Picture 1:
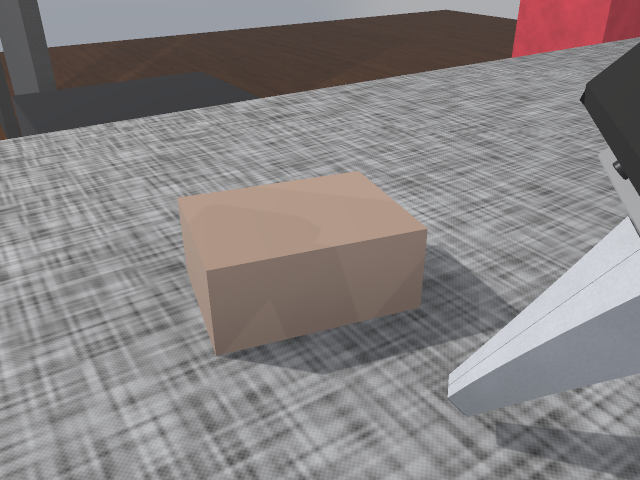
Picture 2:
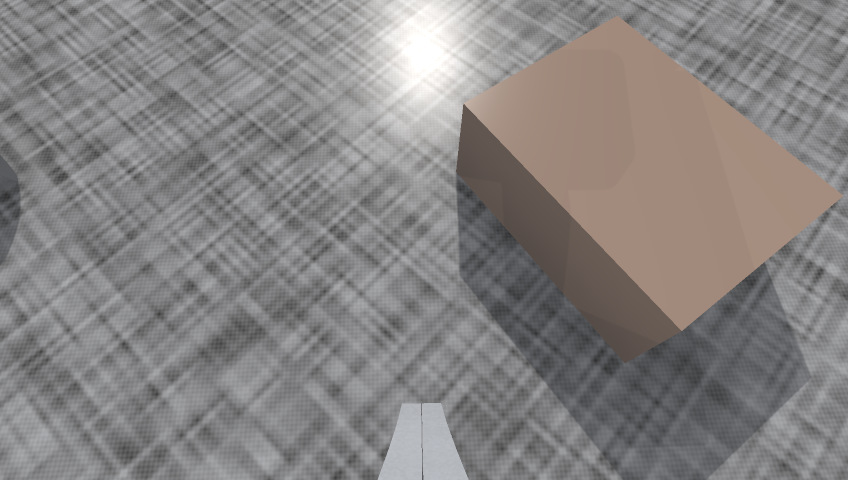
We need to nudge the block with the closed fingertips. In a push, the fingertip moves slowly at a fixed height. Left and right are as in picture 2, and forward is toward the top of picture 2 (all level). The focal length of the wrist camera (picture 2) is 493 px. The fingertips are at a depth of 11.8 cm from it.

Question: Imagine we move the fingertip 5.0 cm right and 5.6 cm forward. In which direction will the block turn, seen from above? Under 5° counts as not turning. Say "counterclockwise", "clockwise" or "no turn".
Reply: no turn
